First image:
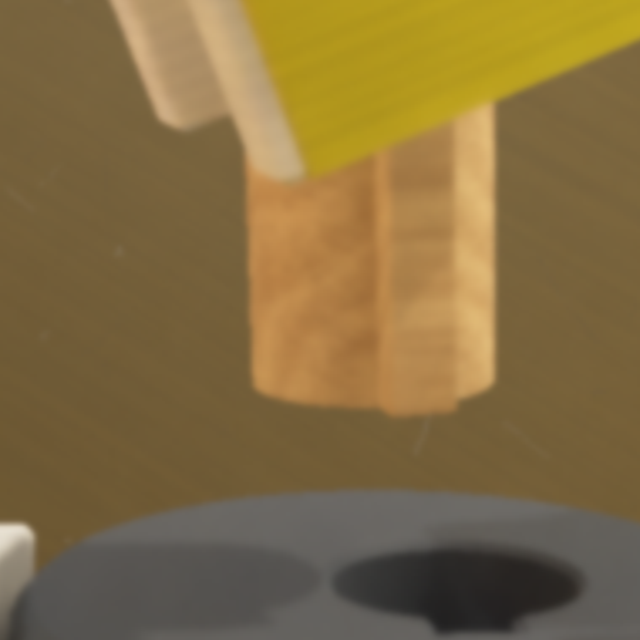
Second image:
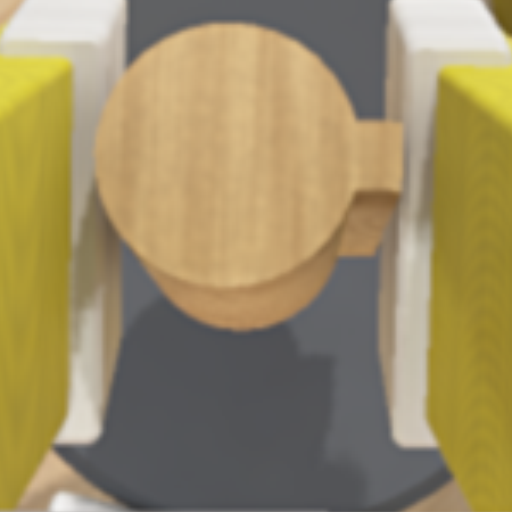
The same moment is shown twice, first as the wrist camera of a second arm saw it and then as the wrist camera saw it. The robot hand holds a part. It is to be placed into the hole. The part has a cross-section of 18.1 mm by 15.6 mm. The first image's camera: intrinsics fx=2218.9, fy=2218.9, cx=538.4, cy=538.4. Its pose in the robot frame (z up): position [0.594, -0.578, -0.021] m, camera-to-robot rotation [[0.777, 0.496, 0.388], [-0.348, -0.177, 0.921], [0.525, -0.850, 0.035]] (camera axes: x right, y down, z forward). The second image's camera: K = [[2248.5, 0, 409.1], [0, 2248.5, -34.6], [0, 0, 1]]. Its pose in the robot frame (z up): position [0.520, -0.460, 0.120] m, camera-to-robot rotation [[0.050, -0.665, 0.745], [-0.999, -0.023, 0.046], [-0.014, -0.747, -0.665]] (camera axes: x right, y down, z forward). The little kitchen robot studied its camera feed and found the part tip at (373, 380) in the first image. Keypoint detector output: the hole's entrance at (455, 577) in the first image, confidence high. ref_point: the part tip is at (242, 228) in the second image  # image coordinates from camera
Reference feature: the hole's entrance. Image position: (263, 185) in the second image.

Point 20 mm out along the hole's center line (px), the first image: (464, 283)
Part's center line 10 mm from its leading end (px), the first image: (371, 227)
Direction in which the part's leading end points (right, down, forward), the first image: [0.00, 0.96, 0.28]
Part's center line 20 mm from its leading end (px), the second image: (236, 200)
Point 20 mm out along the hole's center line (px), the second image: (264, 145)
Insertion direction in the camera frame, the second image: [-0.07, 0.25, 0.97]
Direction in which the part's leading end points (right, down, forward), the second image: [-0.05, 0.21, 0.98]
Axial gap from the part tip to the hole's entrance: 13.5 mm
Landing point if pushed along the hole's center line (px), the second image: (243, 249)
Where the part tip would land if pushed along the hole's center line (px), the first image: (370, 577)
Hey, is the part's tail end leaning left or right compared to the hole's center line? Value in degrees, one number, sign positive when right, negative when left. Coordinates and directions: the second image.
-1
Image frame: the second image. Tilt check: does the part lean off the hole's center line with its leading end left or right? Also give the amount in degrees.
Right, 1°
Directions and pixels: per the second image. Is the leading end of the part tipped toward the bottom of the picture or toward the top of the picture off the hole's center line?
Up
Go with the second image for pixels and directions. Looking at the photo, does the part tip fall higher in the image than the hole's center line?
No
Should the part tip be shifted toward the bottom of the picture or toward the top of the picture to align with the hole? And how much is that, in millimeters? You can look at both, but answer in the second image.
Up, 5.5 mm
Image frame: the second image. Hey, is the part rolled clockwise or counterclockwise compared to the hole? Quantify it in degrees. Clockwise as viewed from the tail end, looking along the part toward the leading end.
Counterclockwise, 12°
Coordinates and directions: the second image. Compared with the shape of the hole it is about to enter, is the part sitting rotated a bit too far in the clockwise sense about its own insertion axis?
No
